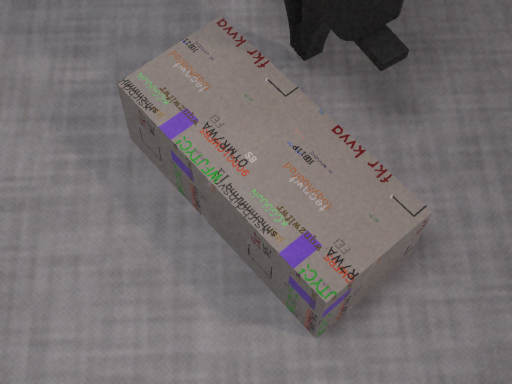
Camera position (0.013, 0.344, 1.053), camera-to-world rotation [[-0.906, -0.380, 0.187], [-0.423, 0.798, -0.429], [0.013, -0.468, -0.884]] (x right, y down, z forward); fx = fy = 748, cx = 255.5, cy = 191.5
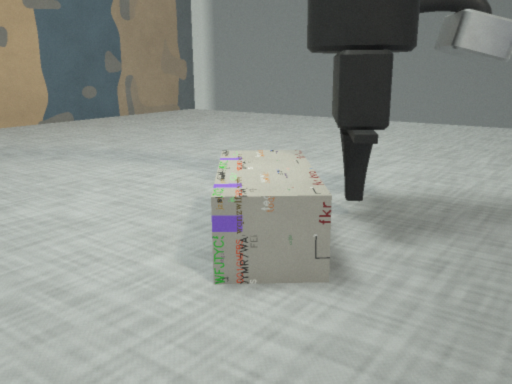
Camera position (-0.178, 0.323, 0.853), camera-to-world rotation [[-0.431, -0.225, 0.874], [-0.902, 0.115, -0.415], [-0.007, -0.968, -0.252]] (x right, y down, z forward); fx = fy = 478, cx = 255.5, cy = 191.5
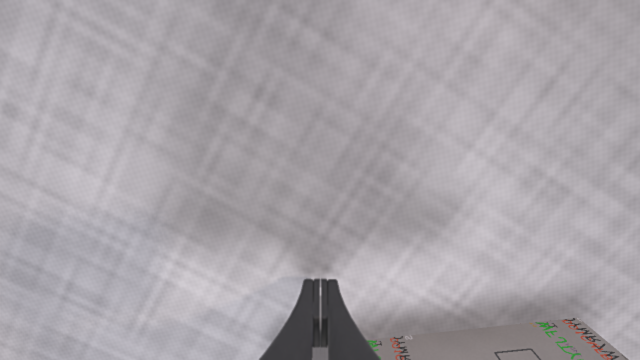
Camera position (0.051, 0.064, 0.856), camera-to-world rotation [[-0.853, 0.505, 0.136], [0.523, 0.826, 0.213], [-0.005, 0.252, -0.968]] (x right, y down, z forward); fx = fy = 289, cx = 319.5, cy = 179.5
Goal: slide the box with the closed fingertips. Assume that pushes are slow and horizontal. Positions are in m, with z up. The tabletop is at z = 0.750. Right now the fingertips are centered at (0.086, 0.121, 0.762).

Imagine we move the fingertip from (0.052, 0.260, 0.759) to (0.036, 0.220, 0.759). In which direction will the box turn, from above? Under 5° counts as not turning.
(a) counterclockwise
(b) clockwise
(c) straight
a
